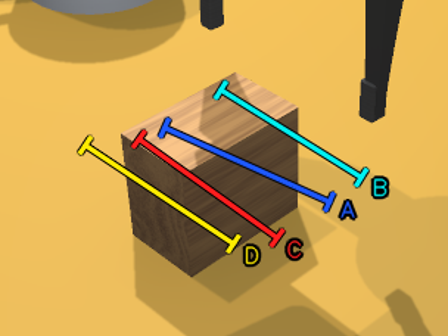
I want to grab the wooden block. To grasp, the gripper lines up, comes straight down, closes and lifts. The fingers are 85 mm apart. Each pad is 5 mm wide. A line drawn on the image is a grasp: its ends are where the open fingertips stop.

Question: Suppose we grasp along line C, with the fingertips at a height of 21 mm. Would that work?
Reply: Yes
